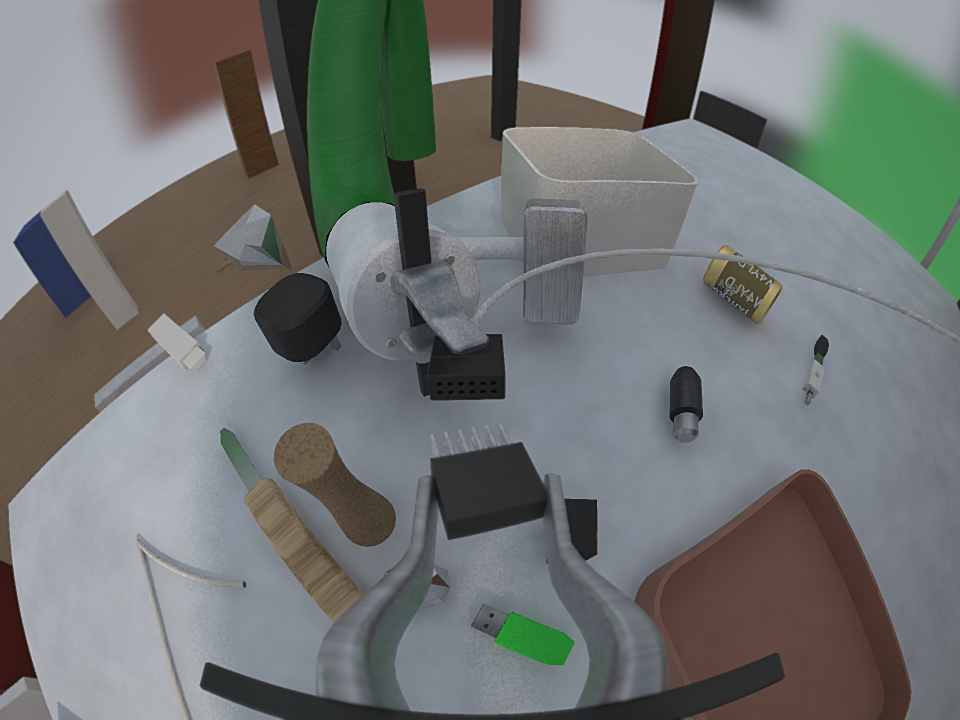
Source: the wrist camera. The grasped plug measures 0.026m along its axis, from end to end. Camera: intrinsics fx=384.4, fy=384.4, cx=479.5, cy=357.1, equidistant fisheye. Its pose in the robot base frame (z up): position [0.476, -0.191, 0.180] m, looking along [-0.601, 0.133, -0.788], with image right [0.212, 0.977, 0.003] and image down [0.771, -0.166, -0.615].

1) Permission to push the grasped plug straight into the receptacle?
No. Swing the grasped plug's rear end 17° left, pivoting on its leading end. Twist it 5° counterclockwise, as seen from its rear end. Move the grasped plug 9 mm away from the camera. Then slide it straight in.
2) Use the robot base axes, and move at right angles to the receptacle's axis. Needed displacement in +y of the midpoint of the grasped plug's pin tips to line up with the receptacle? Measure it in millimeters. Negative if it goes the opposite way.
-1
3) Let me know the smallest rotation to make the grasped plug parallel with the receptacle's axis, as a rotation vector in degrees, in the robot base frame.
[5, 0, -16]
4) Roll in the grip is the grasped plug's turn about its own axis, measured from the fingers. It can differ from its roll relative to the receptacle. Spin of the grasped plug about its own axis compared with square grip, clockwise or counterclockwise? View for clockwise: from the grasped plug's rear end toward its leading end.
clockwise
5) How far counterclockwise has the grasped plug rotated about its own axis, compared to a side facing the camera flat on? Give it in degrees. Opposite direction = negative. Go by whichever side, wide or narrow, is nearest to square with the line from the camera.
-16
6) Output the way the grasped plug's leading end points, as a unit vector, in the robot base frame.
[-0.96, -0.08, -0.27]
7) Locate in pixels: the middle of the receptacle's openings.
[466, 388]
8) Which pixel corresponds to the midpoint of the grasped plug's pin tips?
[466, 435]
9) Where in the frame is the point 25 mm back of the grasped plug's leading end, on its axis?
[497, 516]
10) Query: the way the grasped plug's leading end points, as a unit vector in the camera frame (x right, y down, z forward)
[-0.29, -0.56, 0.78]
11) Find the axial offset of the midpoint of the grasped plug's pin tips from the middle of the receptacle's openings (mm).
28 mm
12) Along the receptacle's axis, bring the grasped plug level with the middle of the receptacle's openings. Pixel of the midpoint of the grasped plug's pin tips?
[469, 366]
